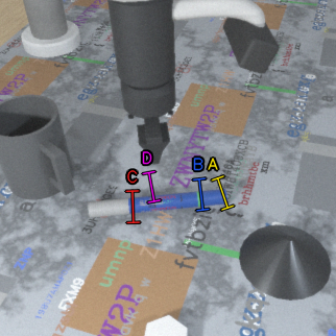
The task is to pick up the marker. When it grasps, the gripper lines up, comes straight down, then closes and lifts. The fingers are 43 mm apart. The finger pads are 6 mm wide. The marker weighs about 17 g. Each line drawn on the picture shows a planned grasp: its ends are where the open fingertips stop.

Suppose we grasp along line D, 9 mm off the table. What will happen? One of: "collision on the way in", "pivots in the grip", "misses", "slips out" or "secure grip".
collision on the way in
